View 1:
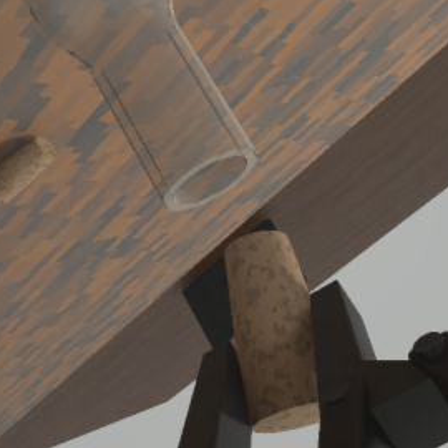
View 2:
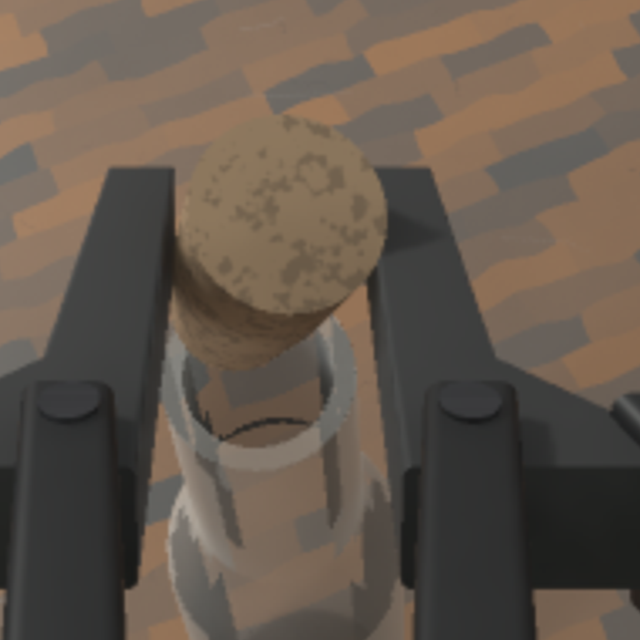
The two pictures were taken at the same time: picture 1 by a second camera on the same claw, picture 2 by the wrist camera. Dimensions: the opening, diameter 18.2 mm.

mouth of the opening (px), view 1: [211, 180]
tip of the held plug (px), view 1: [256, 246]
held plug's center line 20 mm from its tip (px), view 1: [278, 335]
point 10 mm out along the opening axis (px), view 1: [233, 218]
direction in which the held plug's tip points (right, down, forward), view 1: [-0.24, -0.84, 0.48]
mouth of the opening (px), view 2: [257, 373]
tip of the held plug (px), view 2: [233, 306]
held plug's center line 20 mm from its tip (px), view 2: [260, 259]
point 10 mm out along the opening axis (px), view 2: [251, 335]
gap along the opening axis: 18 mm
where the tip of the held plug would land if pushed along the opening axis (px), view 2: [246, 378]
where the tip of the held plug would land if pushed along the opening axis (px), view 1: [215, 176]
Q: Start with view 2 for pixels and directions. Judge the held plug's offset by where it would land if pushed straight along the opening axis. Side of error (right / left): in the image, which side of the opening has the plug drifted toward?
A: Left
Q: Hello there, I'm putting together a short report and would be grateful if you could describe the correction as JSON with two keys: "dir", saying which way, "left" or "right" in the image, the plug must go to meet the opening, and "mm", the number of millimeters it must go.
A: {"dir": "right", "mm": 1}
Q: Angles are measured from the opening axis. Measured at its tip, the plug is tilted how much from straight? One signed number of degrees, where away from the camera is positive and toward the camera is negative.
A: +16°
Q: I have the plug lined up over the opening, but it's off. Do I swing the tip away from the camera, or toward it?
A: Toward the camera.
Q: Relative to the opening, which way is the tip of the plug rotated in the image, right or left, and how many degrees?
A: Left, 10 degrees
